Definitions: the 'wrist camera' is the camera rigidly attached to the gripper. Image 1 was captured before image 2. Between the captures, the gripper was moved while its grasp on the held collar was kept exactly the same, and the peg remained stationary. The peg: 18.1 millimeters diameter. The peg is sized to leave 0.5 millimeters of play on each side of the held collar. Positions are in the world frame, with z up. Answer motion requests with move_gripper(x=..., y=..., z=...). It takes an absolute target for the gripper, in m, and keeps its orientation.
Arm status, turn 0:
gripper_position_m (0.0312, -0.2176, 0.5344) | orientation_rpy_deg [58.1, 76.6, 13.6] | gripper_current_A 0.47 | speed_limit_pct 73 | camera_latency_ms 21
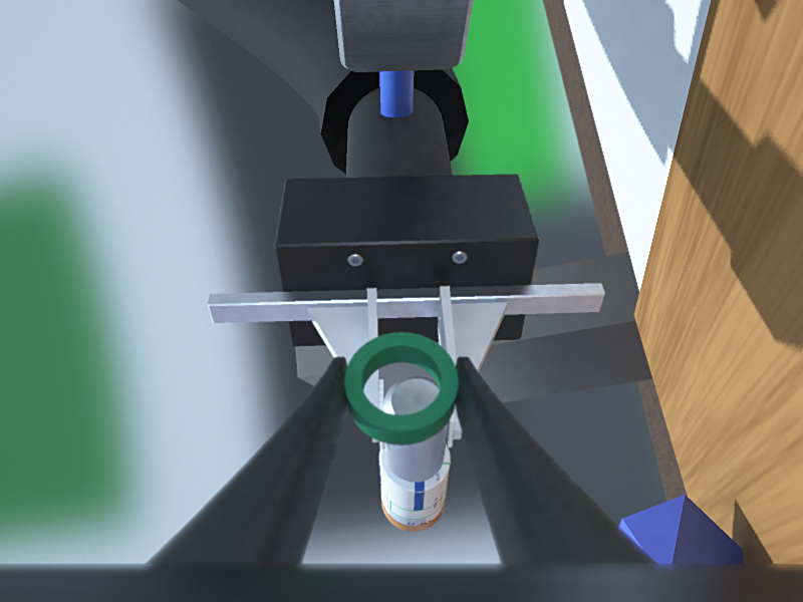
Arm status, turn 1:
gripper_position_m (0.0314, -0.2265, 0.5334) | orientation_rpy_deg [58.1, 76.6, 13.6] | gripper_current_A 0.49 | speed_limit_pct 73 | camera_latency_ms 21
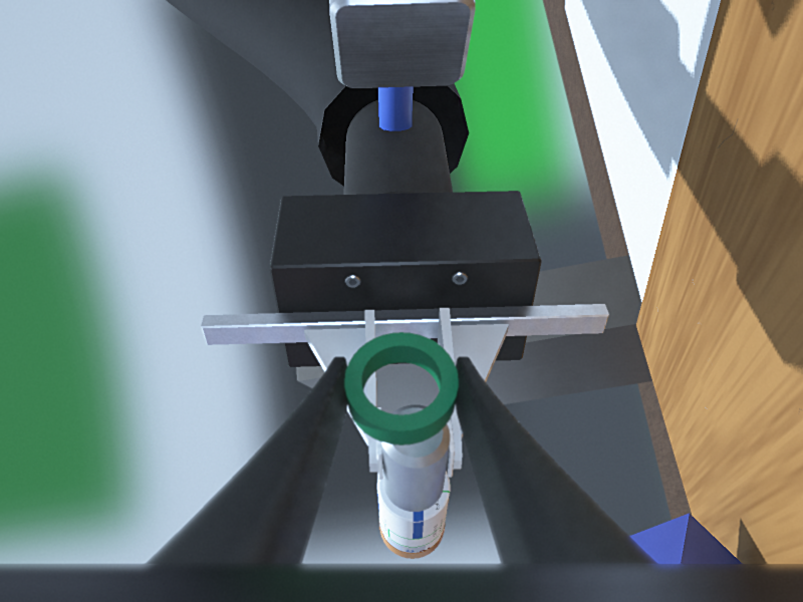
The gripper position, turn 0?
(0.0312, -0.2176, 0.5344)

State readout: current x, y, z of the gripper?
(0.0314, -0.2265, 0.5334)
